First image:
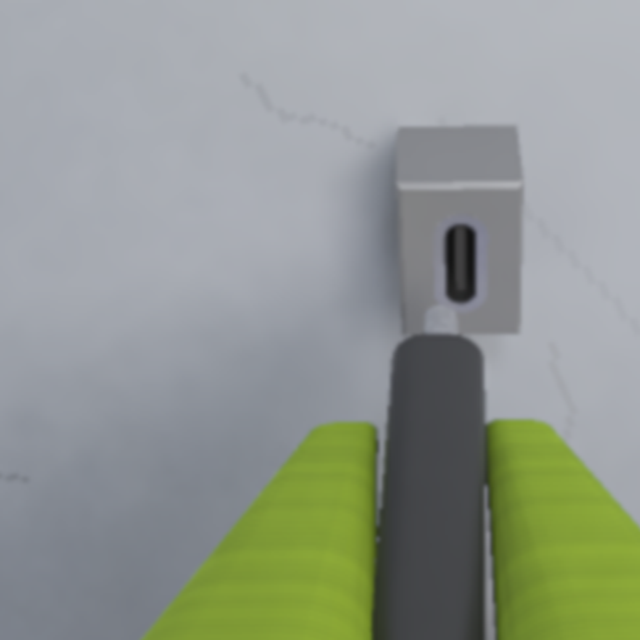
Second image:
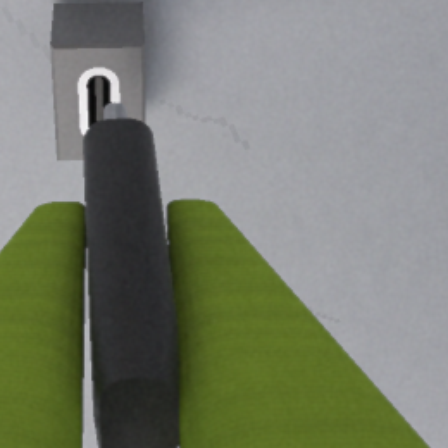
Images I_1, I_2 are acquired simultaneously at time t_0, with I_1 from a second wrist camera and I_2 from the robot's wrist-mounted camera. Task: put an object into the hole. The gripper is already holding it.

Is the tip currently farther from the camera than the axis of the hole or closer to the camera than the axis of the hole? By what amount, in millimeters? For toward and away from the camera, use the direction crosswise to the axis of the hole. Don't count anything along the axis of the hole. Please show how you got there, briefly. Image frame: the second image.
The second image: tip at [115, 132], hole at [99, 105]
The first image: tip at [441, 343], hole at [460, 264]
Let g be the gap along the axis, d the offset away from the second image's camera, and s the offset to the right in the second image
s ≈ 1.8 mm
In the second image it looks 2.8 mm out along the axis: 0.58 g + 0.81 d - 0.01 s = 2.8
In the first image it looks 6.4 mm out along the axis: 0.61 g - 0.79 d - 0.05 s = 6.4
Solving: g = 7.9 mm, d = -2.1 mm
Answer: Closer, 2.1 mm
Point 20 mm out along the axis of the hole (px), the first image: [469, 429]
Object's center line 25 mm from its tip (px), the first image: [432, 587]
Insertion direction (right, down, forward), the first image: [0.00, -0.52, 0.85]
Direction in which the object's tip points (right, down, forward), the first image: [0.04, -0.53, 0.85]
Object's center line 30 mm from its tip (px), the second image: [132, 350]
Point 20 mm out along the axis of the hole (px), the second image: [97, 225]
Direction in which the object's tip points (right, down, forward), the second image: [-0.04, -0.48, 0.87]
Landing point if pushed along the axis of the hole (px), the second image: [115, 90]
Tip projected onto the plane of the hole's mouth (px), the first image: [439, 283]
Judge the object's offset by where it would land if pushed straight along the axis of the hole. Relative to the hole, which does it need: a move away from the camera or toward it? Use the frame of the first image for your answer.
toward
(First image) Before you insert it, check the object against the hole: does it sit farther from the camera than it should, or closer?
Farther
